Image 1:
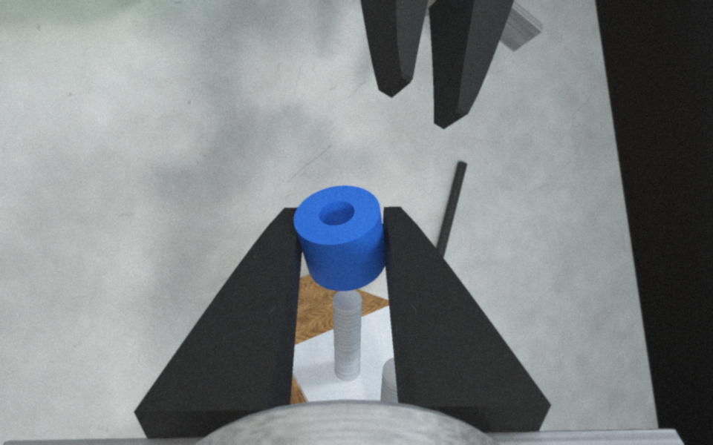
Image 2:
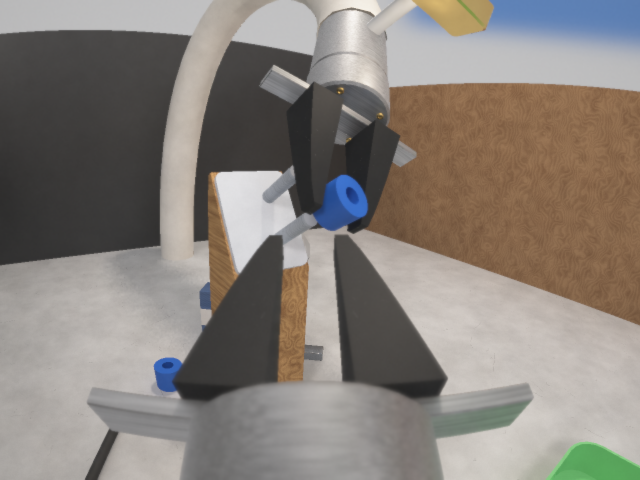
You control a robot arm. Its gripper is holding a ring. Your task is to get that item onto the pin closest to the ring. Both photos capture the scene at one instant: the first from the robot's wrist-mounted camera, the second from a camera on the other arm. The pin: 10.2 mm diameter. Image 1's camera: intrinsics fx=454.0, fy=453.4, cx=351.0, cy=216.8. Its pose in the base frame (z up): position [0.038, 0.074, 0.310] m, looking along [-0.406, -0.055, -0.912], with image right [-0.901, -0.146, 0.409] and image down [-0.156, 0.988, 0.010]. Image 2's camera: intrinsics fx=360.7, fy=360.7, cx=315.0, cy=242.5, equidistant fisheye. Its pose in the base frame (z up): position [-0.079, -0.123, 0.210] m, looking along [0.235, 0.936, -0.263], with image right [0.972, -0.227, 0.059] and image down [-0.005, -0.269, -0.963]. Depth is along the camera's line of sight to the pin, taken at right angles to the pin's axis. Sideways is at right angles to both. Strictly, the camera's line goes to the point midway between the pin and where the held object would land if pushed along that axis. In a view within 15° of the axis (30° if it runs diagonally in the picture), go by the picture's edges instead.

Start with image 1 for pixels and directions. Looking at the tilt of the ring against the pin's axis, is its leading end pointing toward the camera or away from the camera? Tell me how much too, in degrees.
Away, 6.1 degrees
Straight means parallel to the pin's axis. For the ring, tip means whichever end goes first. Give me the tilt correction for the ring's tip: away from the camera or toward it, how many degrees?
Toward the camera, 6.1°
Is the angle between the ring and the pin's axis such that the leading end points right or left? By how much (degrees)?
Right, 8.4 degrees
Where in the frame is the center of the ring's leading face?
[347, 260]
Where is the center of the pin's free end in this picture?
[347, 299]
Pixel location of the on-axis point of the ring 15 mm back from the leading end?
[339, 227]
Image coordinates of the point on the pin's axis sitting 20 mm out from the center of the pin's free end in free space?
[347, 256]
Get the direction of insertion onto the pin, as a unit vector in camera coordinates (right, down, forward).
[0.00, 0.81, 0.59]
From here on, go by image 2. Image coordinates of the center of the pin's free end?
[310, 218]
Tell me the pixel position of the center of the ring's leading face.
[326, 210]
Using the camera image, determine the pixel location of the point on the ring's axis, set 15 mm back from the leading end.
[344, 200]
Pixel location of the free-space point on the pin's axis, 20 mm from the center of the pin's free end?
[329, 206]
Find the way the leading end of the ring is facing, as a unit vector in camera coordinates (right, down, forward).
[-0.68, 0.35, 0.65]
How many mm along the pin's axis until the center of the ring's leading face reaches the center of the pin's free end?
16.7 mm
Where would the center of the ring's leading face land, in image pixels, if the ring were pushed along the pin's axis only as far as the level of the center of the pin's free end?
[310, 220]
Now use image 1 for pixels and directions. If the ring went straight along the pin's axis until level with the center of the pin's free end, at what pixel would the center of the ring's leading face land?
[347, 296]
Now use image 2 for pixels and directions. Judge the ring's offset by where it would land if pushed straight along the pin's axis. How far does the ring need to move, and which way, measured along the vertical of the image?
1.1 mm toward the top
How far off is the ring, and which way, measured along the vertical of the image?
1.1 mm toward the bottom
